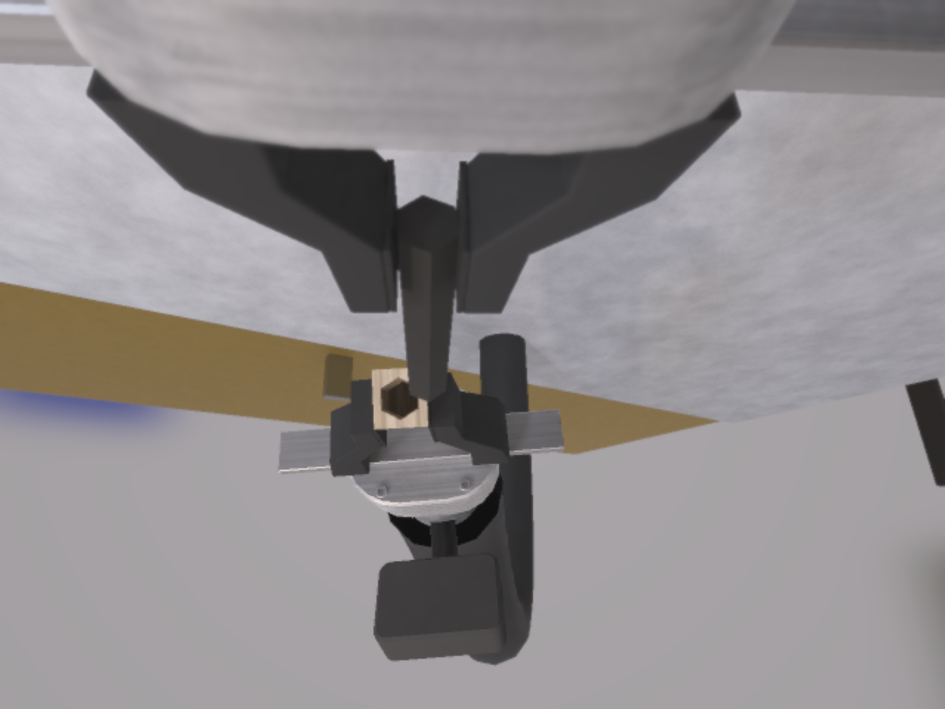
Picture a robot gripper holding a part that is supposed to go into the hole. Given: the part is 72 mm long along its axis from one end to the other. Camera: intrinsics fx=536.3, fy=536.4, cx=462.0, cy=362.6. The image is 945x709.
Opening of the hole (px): [399, 398]
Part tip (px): [426, 383]
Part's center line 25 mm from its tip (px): [426, 345]
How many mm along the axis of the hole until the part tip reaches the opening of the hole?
Unclear when looking along the axis: roughly 0 to 15 mm. A look from the side would settle it.
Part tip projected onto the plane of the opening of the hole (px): [426, 383]
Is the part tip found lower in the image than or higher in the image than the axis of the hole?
Higher
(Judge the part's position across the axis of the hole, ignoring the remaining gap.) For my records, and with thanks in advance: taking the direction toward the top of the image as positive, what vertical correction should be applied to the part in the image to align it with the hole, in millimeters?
-4.3 mm
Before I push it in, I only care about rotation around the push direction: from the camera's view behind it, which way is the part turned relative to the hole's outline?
Counterclockwise
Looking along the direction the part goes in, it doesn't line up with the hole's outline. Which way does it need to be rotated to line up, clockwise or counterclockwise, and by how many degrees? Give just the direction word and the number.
clockwise 4
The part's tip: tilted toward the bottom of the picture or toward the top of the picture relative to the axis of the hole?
Down
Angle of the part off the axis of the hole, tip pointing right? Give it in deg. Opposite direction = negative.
0
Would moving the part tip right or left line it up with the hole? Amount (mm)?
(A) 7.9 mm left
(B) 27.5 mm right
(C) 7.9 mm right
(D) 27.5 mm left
A
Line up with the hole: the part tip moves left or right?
Left
